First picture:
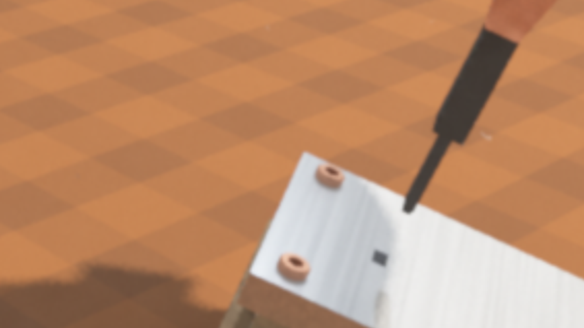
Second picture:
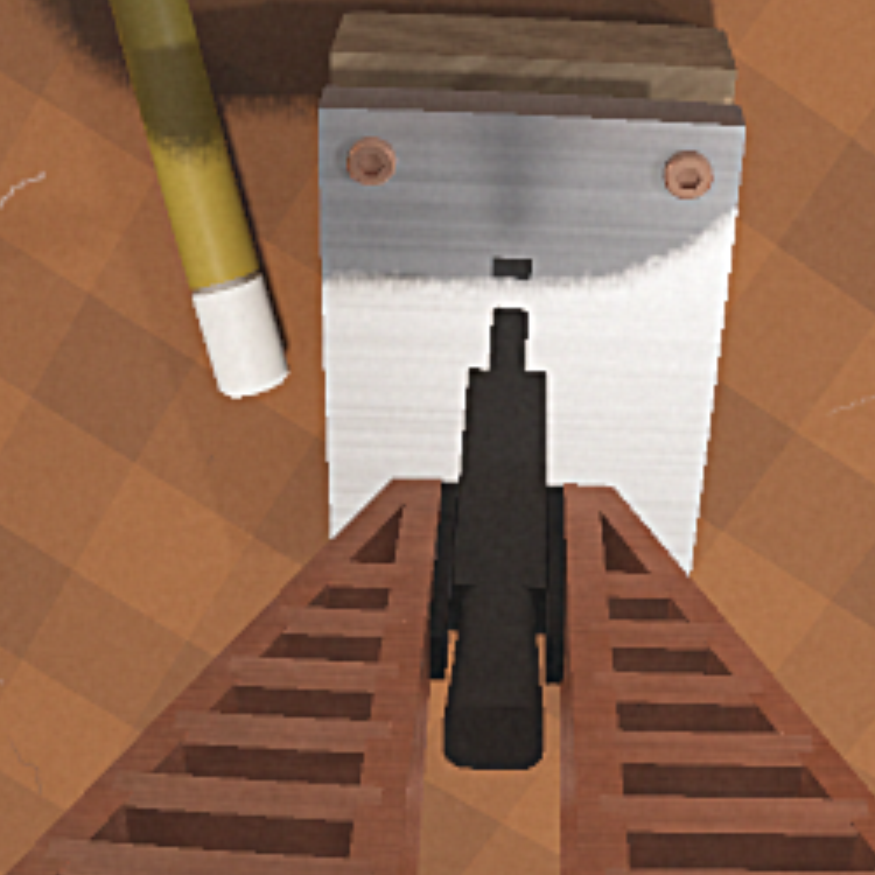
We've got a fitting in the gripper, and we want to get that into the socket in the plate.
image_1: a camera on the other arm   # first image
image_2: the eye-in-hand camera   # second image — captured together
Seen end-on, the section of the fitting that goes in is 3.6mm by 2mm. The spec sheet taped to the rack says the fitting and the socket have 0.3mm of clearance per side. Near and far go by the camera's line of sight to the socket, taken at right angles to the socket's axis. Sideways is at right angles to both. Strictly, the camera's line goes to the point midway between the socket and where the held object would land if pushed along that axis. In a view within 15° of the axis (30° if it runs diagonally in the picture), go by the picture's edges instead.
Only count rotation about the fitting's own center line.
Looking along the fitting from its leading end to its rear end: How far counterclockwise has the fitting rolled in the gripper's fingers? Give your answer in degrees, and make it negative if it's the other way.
0

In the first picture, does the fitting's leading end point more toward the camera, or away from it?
Away

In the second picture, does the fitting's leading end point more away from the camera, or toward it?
Away
